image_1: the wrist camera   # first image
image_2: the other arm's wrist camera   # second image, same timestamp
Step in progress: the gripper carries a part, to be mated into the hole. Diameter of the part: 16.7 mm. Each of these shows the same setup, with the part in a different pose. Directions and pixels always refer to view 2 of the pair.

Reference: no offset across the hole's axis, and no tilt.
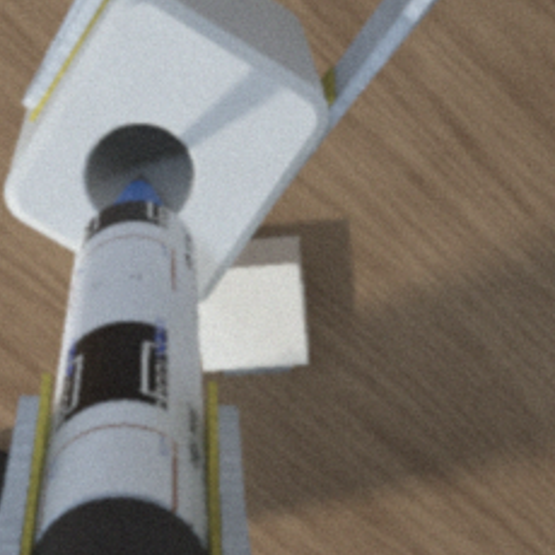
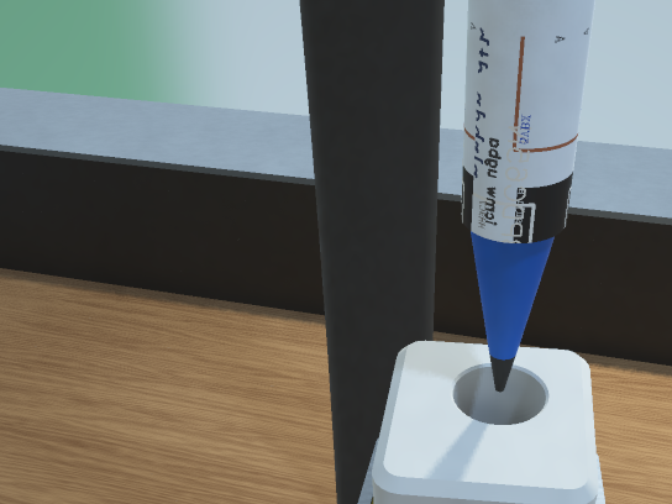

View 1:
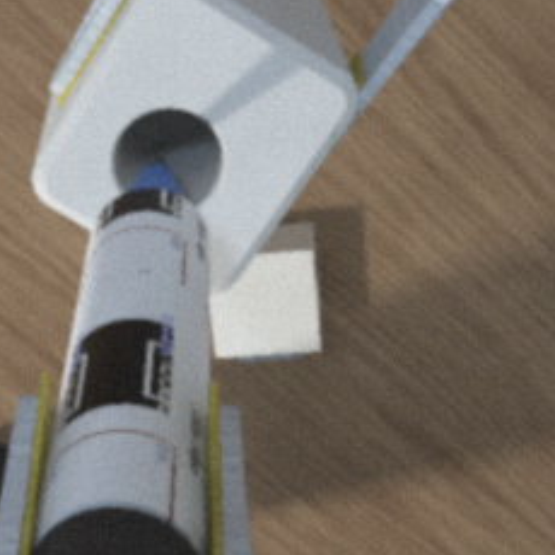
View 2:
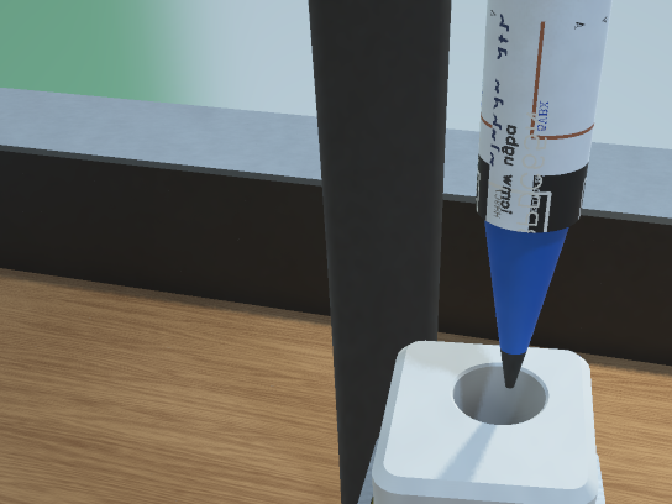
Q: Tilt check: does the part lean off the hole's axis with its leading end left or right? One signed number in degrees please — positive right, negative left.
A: -1
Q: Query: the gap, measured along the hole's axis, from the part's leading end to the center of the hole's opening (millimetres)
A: 1.7

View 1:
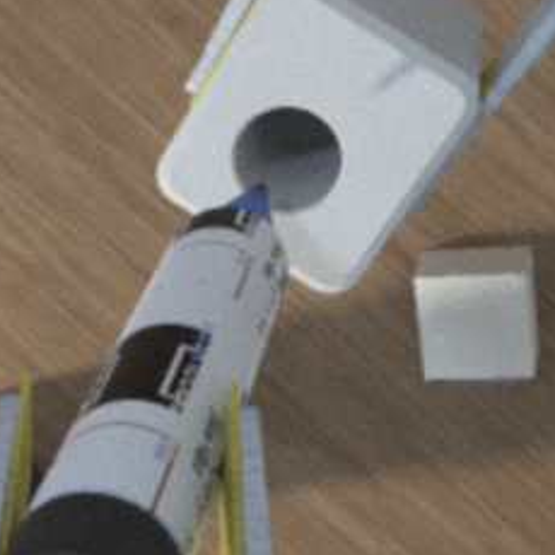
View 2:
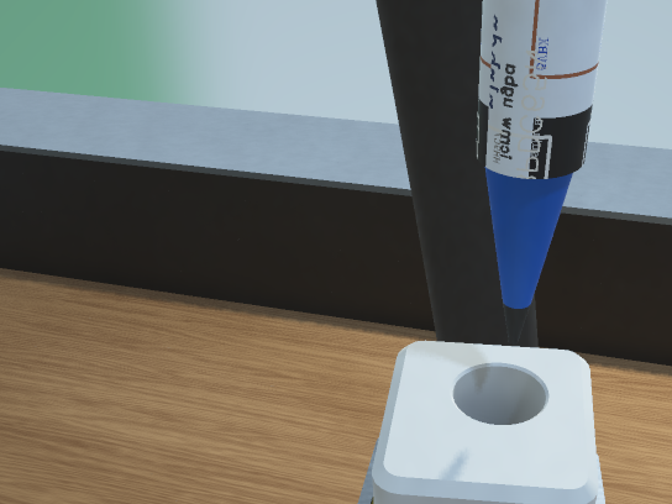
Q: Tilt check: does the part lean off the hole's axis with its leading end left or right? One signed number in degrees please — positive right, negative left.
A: 0
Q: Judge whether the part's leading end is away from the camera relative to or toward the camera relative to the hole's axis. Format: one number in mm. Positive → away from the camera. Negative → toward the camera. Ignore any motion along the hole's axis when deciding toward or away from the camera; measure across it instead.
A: 3.1
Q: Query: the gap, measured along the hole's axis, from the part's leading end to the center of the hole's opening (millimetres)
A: 9.6

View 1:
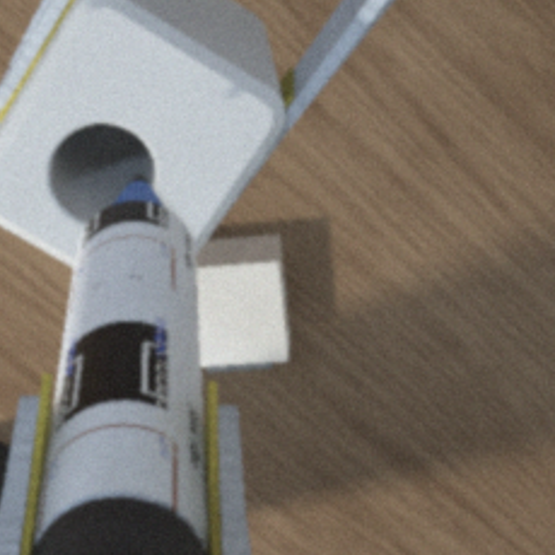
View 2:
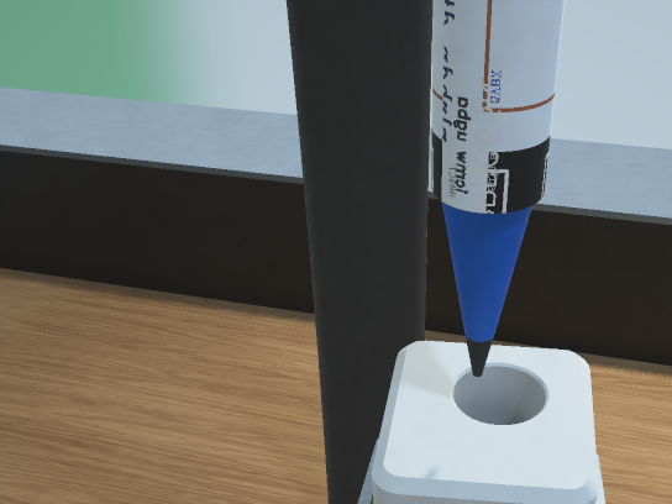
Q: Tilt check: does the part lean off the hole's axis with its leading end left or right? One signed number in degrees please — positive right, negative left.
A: 0
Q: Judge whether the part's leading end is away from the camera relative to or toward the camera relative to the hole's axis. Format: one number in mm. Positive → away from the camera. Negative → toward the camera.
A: -5.1
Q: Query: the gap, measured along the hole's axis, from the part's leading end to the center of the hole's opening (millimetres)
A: 7.9

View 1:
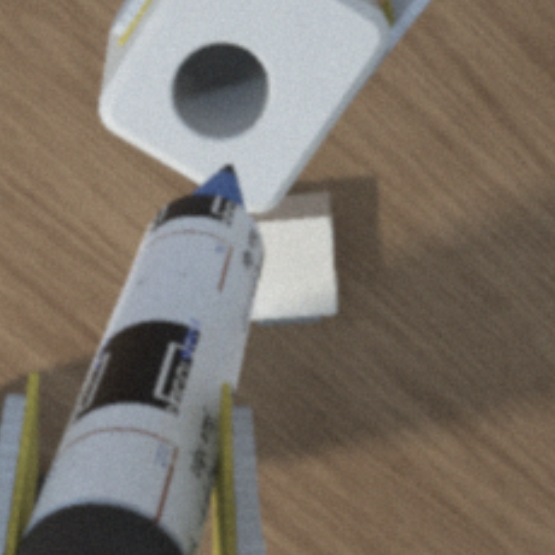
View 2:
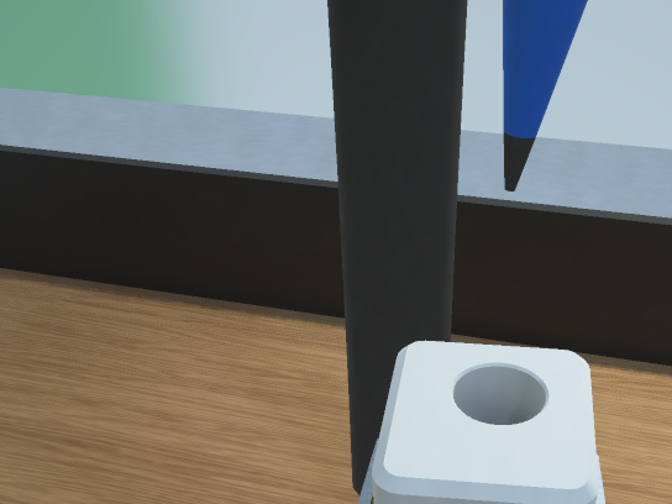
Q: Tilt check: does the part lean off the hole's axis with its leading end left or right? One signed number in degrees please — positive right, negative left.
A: -6
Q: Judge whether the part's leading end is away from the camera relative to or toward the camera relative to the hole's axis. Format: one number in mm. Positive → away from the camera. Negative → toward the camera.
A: 1.4
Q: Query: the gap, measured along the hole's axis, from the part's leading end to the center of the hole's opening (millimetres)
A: 39.6

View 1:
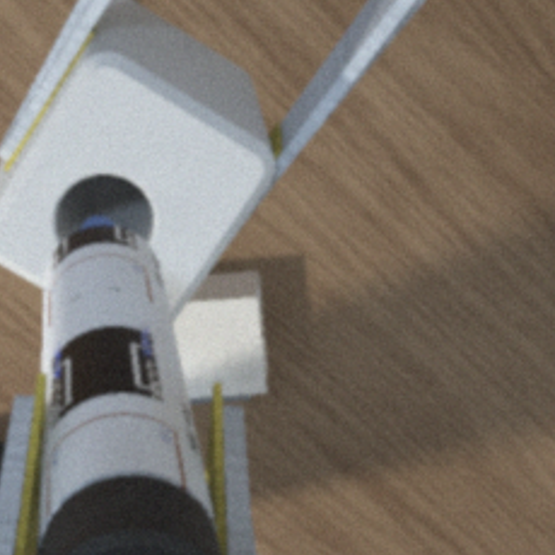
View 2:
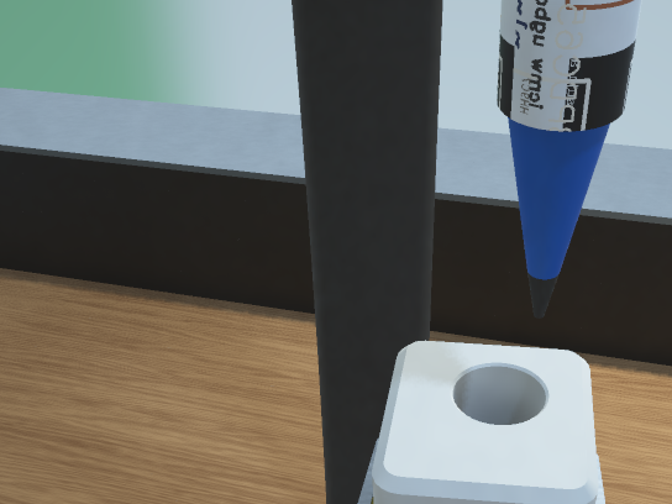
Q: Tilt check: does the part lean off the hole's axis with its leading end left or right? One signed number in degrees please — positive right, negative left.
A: 1
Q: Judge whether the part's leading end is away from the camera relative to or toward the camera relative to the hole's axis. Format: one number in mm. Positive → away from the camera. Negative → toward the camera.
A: -6.7
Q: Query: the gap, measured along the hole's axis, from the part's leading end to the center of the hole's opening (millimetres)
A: 22.2
